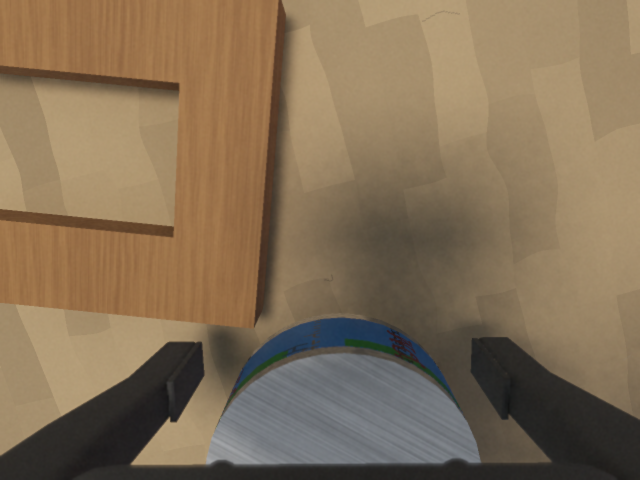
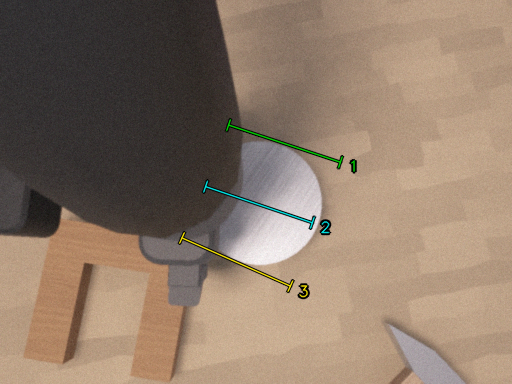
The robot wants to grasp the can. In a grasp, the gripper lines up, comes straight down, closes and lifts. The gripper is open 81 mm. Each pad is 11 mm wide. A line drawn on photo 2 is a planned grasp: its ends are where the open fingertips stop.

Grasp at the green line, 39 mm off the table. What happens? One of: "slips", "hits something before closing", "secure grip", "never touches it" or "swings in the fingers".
never touches it
